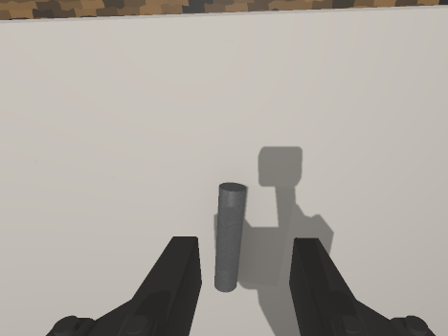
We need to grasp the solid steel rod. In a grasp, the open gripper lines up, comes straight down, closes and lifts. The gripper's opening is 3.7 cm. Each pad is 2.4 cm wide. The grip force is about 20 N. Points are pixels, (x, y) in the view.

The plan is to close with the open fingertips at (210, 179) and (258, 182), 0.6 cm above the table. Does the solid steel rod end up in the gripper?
Yes.
